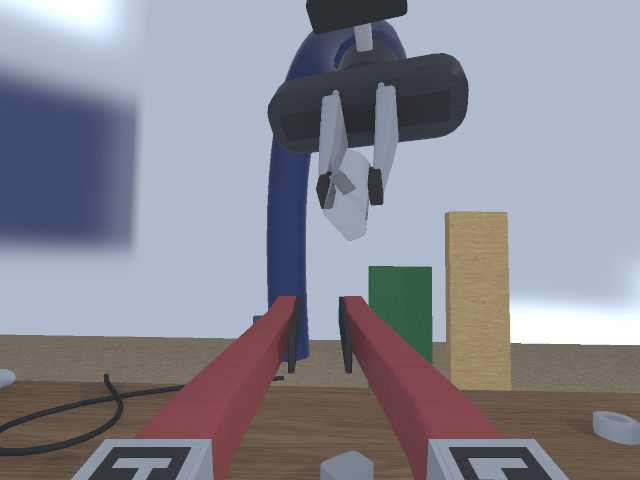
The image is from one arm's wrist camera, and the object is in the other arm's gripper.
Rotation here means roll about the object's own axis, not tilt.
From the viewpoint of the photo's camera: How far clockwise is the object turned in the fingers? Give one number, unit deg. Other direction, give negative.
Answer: -25.7

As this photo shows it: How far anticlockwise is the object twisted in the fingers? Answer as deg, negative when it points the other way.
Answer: 25.7
